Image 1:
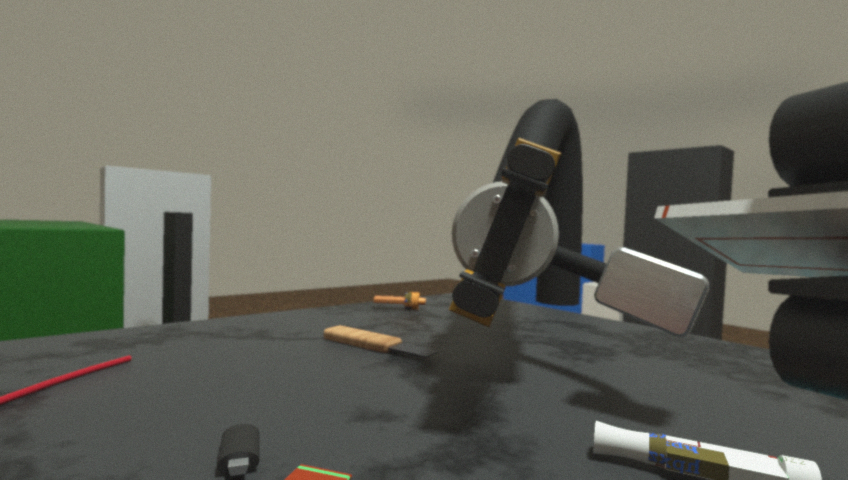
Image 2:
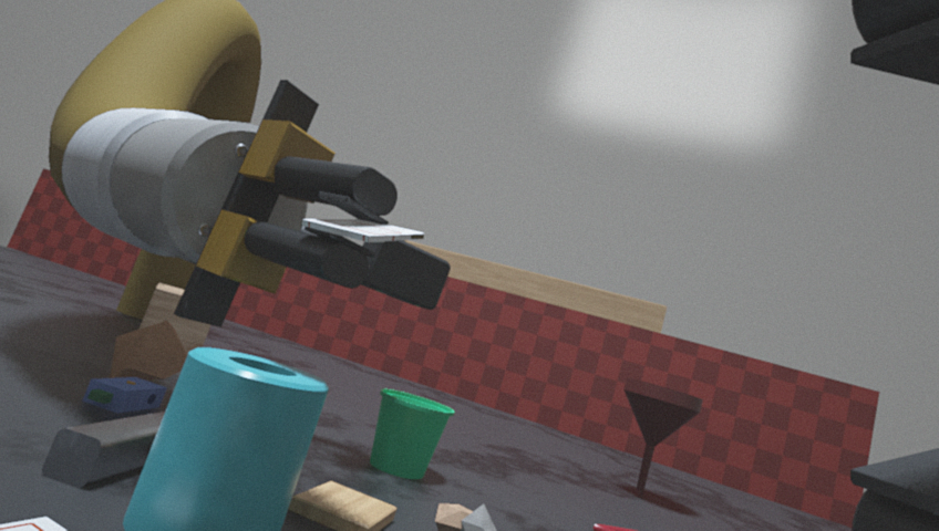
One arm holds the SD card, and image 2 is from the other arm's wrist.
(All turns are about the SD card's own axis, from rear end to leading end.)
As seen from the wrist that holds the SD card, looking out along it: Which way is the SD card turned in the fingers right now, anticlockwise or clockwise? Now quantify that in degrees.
23° clockwise
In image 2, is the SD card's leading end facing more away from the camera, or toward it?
toward
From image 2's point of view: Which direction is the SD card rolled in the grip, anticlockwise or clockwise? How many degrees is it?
23° anticlockwise
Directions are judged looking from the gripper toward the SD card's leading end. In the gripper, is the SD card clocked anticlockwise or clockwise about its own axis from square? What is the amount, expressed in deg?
23° clockwise
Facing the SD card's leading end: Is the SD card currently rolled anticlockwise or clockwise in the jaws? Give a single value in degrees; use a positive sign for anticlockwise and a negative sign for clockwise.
23
